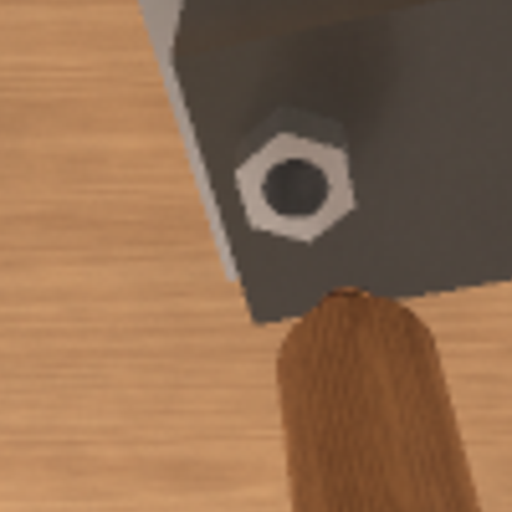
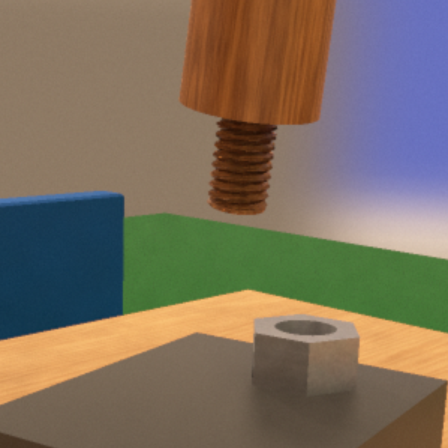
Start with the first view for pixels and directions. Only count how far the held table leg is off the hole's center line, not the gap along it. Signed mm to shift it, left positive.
7.6 mm
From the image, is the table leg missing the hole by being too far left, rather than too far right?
No
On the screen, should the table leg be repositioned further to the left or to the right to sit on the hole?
It should be repositioned further to the left.
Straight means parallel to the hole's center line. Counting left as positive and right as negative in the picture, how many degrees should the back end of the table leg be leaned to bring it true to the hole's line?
3°
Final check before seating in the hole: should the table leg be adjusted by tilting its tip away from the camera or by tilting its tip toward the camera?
It should be adjusted by tilting its tip 10° toward the camera.
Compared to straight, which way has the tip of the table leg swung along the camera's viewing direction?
Away from the camera
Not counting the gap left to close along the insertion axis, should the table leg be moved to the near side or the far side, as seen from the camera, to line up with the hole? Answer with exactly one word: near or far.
near
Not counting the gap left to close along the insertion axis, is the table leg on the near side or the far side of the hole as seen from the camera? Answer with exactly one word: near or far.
far
